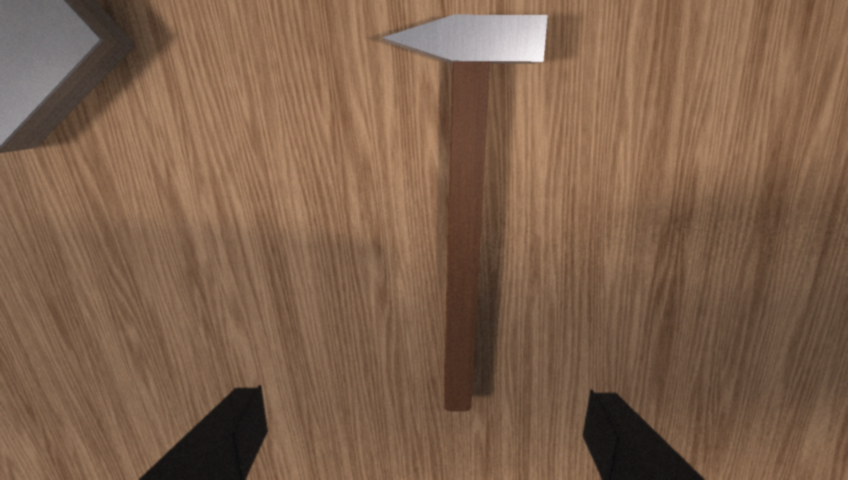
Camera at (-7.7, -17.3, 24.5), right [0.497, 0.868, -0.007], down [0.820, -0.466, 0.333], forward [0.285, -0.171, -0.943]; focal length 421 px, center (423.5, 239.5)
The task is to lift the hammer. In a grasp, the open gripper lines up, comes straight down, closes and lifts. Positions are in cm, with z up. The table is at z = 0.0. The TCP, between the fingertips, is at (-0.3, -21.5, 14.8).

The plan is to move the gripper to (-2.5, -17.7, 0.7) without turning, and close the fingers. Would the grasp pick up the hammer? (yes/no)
yes

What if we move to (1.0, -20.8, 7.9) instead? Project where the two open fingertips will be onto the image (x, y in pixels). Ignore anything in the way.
(352, 312) and (557, 315)

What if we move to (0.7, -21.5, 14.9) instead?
(284, 435) and (600, 440)

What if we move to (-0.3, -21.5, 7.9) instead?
(322, 296) and (529, 299)

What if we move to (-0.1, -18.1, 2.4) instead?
(399, 225) and (565, 227)

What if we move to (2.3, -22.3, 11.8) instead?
(319, 408) and (564, 411)

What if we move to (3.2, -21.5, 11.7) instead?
(350, 415) and (592, 419)

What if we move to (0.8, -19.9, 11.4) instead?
(353, 345) and (605, 348)
